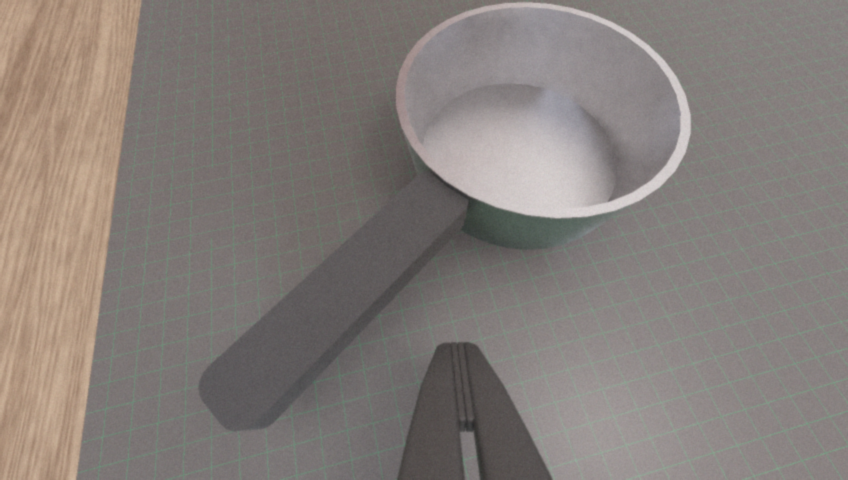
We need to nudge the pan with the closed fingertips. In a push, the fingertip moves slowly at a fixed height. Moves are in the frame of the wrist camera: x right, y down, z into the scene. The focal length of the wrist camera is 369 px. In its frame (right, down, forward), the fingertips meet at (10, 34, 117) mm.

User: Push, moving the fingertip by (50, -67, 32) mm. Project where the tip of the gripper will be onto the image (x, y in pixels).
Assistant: (573, 158)

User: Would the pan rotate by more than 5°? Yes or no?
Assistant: Yes

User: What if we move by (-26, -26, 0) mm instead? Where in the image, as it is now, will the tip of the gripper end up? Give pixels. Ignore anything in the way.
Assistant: (373, 265)

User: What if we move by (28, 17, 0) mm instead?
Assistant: (544, 399)
